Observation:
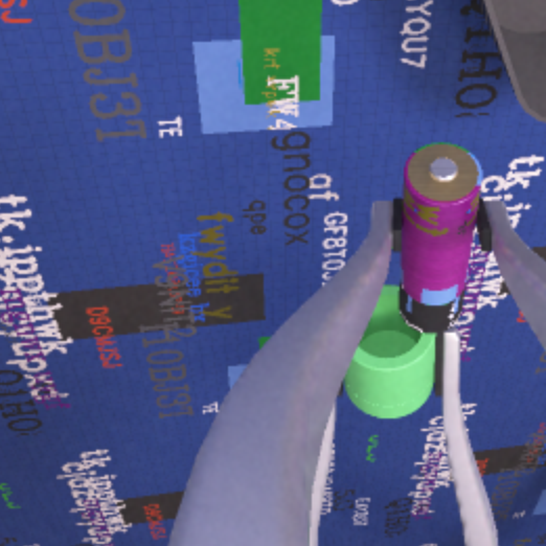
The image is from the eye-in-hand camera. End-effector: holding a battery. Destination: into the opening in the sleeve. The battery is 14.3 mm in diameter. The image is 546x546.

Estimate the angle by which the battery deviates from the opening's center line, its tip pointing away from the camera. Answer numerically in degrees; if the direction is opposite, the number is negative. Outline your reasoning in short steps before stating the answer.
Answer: If it were straight, the battery would be seen about 32° from end-on
It's seen about 28° from end-on
Its back end leans 32 - 28 = 4° towards the camera, so its tip points away from the camera
Final answer: 4
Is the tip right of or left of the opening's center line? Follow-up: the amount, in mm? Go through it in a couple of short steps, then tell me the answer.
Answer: Tip at (430,305), opening at (386,325)
Gap along the axis ≈ 7.8 mm
Pushed straight in, it lands at (429,323)
Its miss has a component of 42.9 px right
Scale that way ≈ 4.33 px/mm
Offset = 42.9 / 4.33 = 9.9 mm
Final answer: Right, 9.9 mm
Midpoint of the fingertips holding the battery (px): (438,207)
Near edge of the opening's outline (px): (386,358)
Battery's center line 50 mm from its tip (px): (443,171)
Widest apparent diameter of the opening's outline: 72 px
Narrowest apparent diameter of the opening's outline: 63 px
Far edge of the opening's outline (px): (387,294)
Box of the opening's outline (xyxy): [350, 294, 422, 357]
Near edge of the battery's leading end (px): (430,334)
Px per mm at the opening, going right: 4.3
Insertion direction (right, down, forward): [0.02, 0.69, 0.72]
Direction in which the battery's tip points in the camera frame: [-0.01, 0.64, 0.77]
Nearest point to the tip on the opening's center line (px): (386,307)
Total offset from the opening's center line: 9.9 mm
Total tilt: 4°
